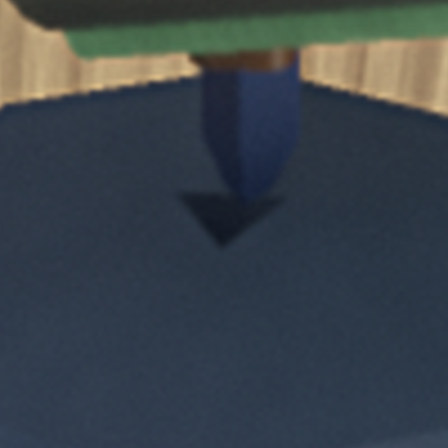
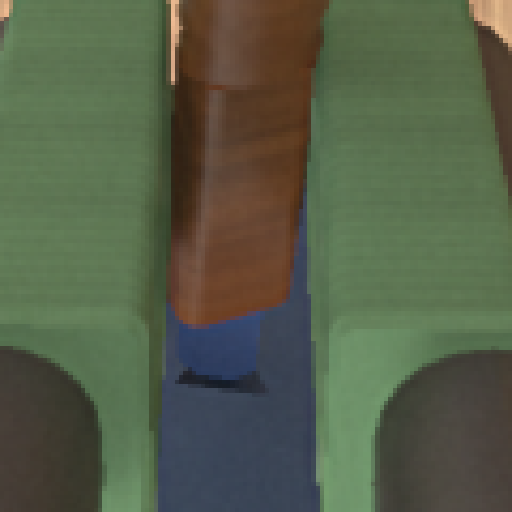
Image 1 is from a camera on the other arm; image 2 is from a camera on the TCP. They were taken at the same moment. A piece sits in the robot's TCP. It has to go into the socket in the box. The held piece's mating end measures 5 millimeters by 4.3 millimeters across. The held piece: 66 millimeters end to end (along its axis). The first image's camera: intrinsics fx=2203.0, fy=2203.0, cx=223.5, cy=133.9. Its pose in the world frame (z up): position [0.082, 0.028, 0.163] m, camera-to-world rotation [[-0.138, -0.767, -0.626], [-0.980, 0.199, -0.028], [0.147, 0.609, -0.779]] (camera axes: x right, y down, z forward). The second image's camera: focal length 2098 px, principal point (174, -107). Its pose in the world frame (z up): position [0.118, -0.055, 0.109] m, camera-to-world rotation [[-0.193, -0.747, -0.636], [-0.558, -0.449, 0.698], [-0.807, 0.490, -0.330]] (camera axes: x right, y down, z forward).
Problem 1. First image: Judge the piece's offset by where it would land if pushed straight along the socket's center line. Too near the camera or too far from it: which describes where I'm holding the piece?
Too near the camera.

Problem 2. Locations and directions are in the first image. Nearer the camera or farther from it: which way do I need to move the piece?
Farther from it.

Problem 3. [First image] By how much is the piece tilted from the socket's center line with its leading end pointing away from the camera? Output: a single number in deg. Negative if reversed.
-3

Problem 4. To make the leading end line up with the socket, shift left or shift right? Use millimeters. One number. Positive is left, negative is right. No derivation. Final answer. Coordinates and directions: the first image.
1

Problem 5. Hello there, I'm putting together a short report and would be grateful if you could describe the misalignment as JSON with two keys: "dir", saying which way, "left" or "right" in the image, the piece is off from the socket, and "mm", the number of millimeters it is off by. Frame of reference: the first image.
{"dir": "right", "mm": 1}

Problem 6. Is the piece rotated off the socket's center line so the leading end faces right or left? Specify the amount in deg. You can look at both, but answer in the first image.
0 degrees
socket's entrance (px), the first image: (227, 212)
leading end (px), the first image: (247, 193)
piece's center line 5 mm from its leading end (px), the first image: (246, 105)
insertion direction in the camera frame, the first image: [0.01, 0.86, 0.50]
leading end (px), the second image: (216, 368)
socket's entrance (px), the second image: (224, 366)
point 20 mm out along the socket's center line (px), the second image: (231, 169)
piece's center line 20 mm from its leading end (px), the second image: (238, 161)
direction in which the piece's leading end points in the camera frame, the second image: [-0.05, 0.75, 0.66]
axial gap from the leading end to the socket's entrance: 2 mm
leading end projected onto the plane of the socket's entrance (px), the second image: (216, 384)
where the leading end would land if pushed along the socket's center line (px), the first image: (247, 224)
